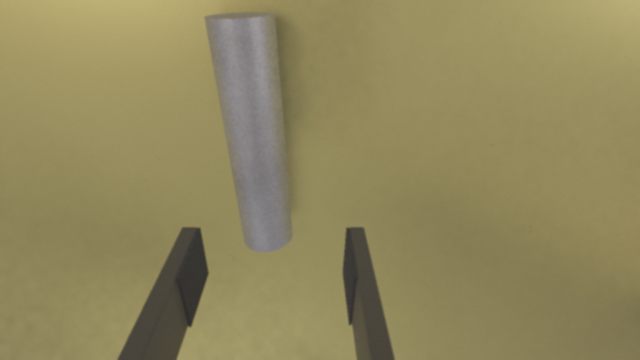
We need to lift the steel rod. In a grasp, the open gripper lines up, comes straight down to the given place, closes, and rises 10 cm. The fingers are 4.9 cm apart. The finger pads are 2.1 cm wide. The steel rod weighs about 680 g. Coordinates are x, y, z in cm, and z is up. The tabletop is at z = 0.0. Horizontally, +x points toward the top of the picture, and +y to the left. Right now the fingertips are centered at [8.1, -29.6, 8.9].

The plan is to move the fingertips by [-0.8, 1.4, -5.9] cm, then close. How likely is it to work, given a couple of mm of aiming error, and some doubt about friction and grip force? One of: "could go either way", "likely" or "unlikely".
unlikely

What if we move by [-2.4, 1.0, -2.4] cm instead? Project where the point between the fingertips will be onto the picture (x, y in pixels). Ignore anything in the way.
[260, 255]

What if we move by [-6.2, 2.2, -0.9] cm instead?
[237, 340]

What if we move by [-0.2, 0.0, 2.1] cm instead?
[270, 300]

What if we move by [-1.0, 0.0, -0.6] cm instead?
[278, 259]
